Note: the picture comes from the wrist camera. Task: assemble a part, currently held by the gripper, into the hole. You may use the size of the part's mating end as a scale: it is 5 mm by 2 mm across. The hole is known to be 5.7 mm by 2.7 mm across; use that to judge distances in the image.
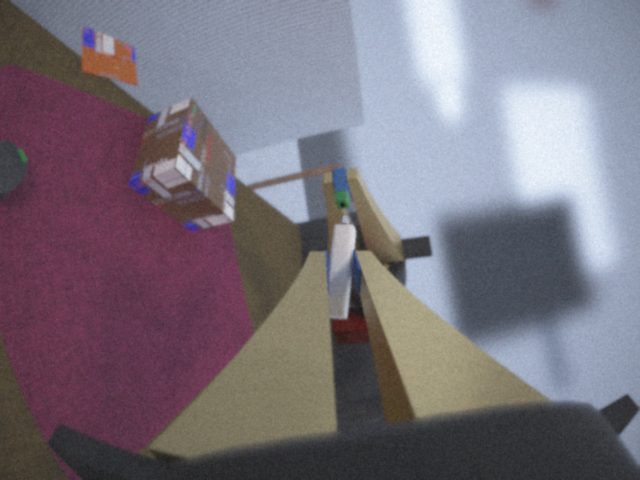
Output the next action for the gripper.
Tilt the part's rear end 8° right, pivoting on its tip. Roll it 2° counterclockwise, as seen from its rear end. Shift the part 1.5 mm left and 25.6 mm away from the camera. Then slide it straight in.

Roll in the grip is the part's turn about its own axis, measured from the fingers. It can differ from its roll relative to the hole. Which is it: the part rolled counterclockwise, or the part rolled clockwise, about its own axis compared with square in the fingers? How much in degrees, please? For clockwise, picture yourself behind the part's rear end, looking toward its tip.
Hard to tell from this view: probably between 24° clockwise and 20° counterclockwise. A closer look or another angle would help.

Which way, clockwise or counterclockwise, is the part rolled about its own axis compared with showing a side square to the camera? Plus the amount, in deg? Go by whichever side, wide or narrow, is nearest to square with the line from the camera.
Unclear from this view: probably between 16° clockwise and 28° counterclockwise. I'd look again from closer, or from another side.
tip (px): [346, 218]
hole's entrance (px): [342, 204]
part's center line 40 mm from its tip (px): [336, 303]
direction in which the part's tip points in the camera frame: [0.13, -0.92, 0.37]
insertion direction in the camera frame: [-0.01, -0.91, 0.41]
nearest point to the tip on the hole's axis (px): [344, 240]
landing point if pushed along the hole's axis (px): [343, 179]
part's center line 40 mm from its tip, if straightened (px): [349, 303]
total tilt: 8°
